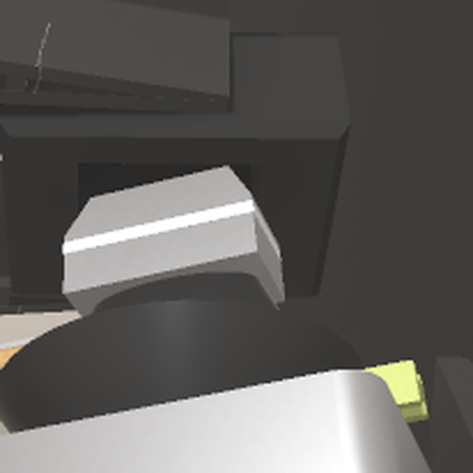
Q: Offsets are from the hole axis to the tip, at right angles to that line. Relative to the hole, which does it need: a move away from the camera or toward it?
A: away
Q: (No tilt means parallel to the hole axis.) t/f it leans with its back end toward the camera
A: false
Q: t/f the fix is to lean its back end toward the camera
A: true
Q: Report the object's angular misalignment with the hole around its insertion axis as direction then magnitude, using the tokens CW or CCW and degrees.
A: CCW 21.0
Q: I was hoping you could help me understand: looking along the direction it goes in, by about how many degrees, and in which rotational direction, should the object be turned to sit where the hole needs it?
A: 21.0° clockwise
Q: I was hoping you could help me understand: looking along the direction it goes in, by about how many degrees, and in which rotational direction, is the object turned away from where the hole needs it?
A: 21.0° counterclockwise
